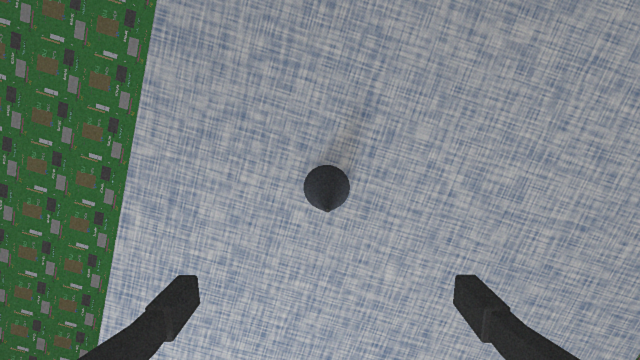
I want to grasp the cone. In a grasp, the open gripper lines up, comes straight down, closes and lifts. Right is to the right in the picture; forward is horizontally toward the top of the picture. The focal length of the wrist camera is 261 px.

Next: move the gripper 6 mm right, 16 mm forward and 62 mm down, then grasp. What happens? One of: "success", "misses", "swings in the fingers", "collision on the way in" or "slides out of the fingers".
misses
